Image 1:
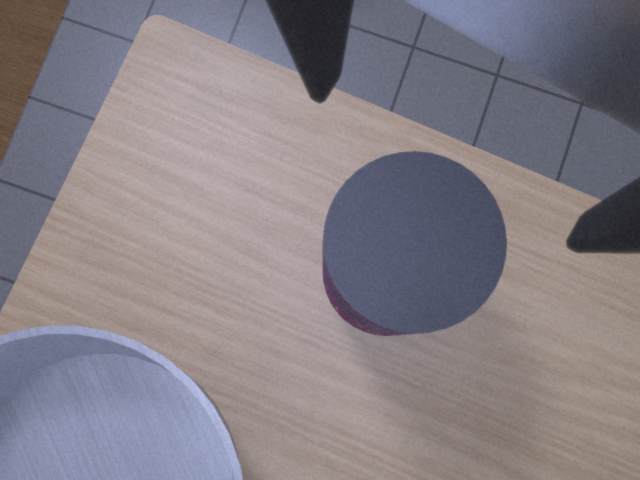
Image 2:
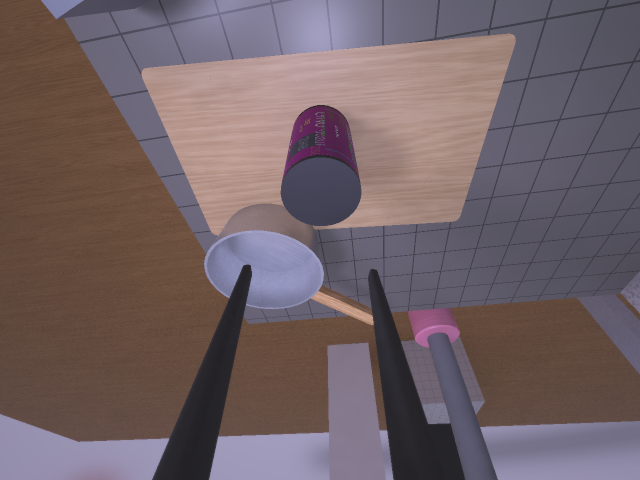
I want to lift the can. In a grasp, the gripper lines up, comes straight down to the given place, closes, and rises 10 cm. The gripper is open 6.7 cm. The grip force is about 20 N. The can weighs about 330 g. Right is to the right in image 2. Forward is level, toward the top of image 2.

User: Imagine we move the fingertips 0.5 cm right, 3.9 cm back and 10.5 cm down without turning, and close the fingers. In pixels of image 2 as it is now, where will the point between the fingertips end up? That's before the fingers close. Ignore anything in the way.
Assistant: [319, 214]

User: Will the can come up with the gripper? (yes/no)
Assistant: no

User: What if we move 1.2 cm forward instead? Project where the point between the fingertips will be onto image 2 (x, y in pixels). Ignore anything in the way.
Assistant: [310, 256]

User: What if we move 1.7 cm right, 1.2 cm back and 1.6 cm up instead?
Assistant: [339, 307]

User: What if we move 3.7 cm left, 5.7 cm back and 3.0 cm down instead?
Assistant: [266, 290]

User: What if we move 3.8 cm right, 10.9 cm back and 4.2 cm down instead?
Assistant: [355, 315]

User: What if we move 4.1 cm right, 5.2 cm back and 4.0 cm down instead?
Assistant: [364, 276]

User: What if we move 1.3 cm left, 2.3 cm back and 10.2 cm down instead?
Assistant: [300, 202]

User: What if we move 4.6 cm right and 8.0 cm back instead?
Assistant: [373, 342]

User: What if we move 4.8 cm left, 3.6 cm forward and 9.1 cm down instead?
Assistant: [247, 143]
